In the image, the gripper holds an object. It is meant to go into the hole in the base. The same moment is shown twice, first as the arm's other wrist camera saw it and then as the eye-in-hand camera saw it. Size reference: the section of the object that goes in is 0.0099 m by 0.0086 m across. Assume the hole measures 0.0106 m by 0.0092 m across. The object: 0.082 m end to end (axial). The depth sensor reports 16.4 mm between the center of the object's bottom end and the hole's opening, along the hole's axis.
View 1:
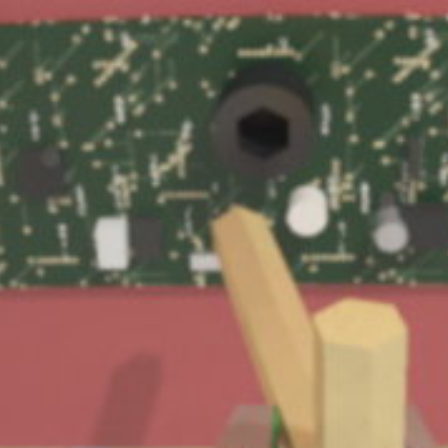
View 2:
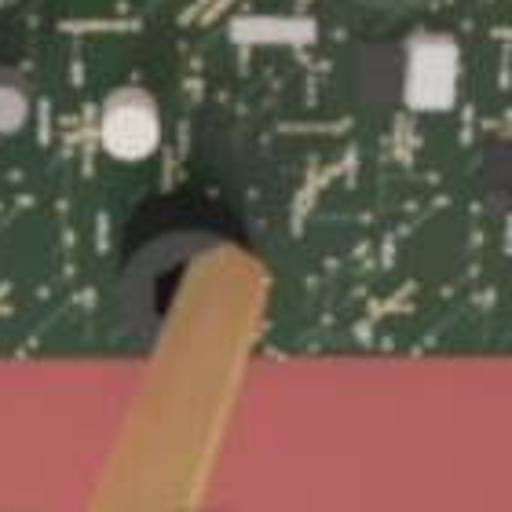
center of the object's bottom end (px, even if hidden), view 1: (238, 231)
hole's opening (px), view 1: (263, 133)
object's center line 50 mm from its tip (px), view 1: (303, 396)
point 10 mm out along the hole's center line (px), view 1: (260, 156)
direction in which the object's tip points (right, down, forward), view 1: [-0.28, -0.51, 0.81]
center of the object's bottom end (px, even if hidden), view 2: (229, 278)
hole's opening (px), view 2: (188, 295)
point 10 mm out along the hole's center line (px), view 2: (192, 333)
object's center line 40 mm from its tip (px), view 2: (159, 468)
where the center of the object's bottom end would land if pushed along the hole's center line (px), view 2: (221, 218)
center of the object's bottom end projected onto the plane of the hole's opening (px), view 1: (243, 190)
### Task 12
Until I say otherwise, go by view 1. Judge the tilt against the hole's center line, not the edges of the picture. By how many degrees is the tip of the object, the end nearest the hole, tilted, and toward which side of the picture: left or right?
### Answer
13° to the left
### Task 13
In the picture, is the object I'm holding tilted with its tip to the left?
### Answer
Yes
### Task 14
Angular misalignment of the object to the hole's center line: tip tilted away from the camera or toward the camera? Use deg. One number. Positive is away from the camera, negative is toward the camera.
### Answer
+3
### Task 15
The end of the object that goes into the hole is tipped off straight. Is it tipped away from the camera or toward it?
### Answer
away
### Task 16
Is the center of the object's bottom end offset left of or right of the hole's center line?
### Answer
left
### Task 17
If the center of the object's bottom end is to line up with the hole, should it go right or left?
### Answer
right
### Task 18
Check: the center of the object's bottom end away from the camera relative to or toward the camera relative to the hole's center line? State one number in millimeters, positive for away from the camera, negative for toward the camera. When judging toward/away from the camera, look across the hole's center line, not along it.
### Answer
+11.3
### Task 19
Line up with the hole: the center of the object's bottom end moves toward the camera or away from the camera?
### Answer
toward
